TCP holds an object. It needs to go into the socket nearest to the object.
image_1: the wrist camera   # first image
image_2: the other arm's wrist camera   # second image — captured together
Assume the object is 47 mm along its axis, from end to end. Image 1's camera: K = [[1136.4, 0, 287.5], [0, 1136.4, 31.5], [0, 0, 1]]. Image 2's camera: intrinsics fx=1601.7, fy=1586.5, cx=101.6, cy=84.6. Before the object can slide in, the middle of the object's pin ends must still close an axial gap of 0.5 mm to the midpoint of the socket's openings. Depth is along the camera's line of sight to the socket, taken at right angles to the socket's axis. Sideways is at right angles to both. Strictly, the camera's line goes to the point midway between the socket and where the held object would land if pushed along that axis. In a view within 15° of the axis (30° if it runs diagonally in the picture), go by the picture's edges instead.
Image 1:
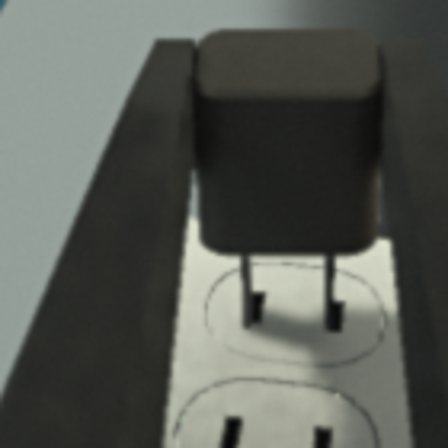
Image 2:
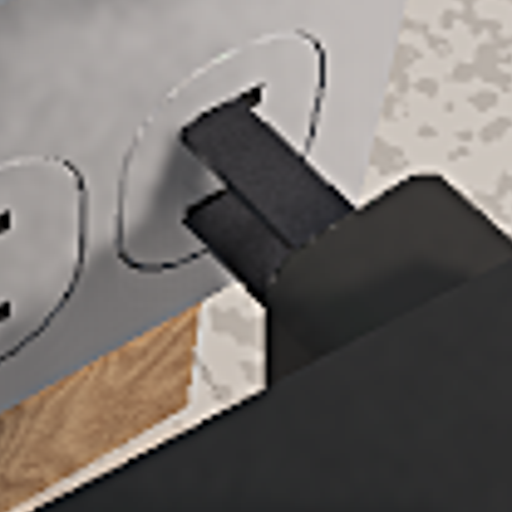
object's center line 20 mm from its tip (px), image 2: (356, 308)
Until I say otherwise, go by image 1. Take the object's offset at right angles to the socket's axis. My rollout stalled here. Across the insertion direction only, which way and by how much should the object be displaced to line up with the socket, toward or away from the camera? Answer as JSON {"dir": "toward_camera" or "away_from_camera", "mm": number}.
{"dir": "away_from_camera", "mm": 2}
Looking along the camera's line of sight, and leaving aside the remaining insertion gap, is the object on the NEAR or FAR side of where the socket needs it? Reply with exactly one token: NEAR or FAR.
NEAR
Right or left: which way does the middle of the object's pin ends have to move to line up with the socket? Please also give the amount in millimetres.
right, 1 mm
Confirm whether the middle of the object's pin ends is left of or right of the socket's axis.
left
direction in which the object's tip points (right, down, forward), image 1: [0.00, 0.88, 0.47]
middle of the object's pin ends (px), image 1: (288, 316)
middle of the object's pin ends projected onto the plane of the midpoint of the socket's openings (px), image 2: (206, 157)
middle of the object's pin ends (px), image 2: (209, 161)
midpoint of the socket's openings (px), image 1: (295, 311)
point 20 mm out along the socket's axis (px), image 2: (365, 309)
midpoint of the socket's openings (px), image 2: (221, 156)
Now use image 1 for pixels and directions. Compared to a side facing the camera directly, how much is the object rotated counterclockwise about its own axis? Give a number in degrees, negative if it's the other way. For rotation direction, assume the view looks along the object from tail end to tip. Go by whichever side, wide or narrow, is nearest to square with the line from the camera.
0
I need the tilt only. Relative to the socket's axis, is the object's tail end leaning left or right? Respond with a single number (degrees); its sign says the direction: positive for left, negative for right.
3
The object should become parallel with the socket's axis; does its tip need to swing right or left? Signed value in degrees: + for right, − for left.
-3
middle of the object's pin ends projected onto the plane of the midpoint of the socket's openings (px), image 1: (287, 318)
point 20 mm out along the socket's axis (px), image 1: (302, 210)
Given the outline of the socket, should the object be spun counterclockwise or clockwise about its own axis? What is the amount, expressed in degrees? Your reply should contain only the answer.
clockwise, 6 degrees
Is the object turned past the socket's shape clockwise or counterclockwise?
counterclockwise
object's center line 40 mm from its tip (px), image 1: (288, 99)
